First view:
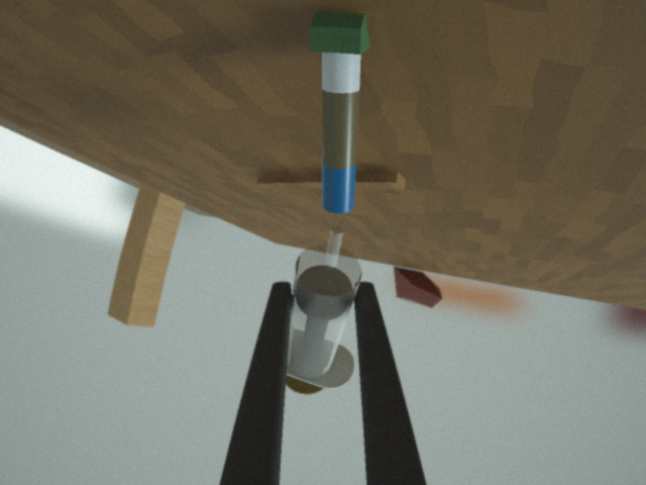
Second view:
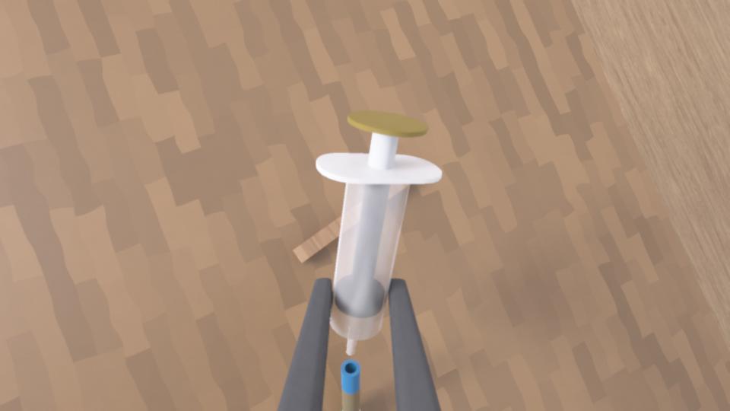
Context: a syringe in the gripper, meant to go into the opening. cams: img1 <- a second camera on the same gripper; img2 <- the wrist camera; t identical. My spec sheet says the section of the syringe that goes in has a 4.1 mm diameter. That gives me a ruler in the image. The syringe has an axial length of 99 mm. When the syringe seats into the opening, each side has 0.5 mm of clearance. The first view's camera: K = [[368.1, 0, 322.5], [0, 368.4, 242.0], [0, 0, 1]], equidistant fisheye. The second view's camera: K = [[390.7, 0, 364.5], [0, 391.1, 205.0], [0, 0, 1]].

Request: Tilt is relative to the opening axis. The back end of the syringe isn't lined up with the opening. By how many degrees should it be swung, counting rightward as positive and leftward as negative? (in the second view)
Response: -7°

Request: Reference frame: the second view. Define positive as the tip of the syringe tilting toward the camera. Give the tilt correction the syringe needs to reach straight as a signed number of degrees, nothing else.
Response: -8

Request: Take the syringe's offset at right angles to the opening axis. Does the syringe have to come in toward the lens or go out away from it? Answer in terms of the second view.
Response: in

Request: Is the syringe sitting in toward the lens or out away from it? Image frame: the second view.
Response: out

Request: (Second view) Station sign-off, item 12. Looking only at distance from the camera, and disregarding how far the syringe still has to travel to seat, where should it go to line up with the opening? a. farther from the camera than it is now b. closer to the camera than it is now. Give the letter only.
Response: b
